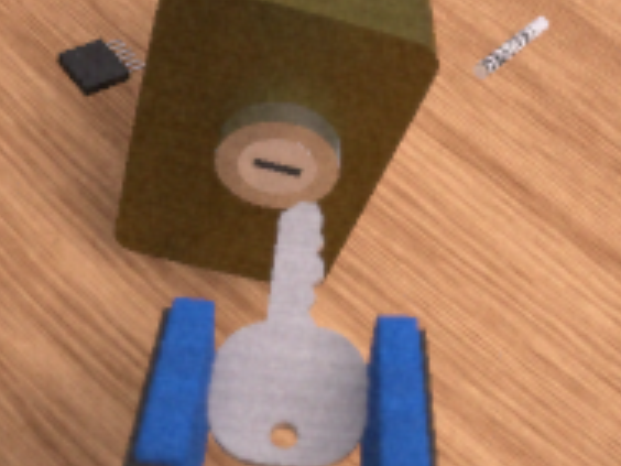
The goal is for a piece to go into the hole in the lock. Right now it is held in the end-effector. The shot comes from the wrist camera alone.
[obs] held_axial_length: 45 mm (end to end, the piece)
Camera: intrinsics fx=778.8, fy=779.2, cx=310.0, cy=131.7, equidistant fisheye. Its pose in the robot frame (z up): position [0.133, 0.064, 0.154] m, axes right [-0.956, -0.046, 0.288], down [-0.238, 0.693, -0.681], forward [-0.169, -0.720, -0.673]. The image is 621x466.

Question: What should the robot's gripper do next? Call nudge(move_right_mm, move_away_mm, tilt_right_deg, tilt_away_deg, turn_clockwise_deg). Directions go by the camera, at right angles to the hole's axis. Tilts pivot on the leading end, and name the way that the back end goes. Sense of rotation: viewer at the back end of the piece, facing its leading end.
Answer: nudge(-6.1, 7.0, 2, -4, 13)
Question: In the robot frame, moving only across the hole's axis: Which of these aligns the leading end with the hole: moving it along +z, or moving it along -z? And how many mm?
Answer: -z, 8.1 mm
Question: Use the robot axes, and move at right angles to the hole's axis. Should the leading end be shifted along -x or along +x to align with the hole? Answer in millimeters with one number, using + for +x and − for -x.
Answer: 4.4
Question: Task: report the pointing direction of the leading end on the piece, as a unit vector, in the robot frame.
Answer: [-0.02, -1.00, 0.07]
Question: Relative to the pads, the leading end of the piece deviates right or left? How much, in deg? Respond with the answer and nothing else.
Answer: Right, 1°
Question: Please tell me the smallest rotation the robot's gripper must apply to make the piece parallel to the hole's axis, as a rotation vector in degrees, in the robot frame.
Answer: [4, 0, 1]
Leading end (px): x=308, y=206
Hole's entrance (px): x=277, y=167
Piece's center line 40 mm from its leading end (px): x=284, y=432
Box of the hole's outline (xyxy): [251, 157, 302, 177]
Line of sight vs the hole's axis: 47°
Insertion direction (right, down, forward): [0.05, -0.69, 0.72]
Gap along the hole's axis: 14.8 mm
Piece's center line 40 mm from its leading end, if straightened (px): x=294, y=426
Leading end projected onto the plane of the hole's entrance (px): x=312, y=143
